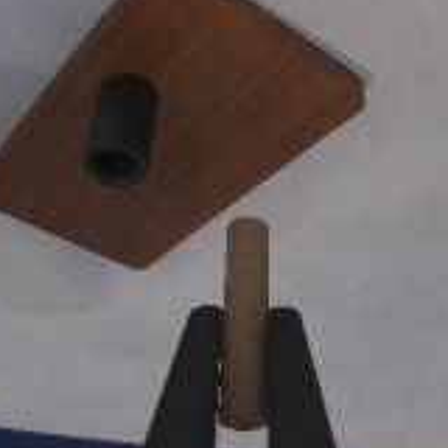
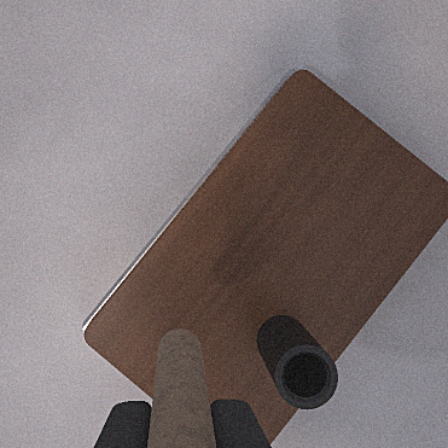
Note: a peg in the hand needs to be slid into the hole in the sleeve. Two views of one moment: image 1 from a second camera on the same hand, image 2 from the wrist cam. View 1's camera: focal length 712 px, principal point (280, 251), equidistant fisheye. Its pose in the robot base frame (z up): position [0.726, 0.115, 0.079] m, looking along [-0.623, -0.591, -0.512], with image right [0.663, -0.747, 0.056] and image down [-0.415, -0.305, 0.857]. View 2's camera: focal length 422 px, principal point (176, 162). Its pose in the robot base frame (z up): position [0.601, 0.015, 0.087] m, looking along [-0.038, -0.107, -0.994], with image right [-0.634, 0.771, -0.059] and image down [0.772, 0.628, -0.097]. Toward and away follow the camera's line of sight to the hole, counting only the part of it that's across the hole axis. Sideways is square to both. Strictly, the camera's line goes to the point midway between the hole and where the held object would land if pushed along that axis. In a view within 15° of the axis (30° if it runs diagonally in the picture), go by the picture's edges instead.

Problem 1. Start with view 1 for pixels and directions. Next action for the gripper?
Shift the peg 30.0 mm left and 5.3 mm towards the camera. Then guide it straight in.
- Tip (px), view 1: (248, 229)
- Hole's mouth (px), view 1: (115, 166)
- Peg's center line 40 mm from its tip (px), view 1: (243, 403)
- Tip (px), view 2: (179, 350)
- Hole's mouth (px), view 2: (306, 377)
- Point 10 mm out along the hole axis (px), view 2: (321, 399)
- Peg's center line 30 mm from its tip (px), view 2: (181, 437)
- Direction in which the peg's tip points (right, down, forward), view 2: [0.00, 0.05, 1.00]
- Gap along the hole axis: 9.1 mm
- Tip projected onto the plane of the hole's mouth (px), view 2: (179, 335)
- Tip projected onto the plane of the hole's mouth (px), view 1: (249, 195)

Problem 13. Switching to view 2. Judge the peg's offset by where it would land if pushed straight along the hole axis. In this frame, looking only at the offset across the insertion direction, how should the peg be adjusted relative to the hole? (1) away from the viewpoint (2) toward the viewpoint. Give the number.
1
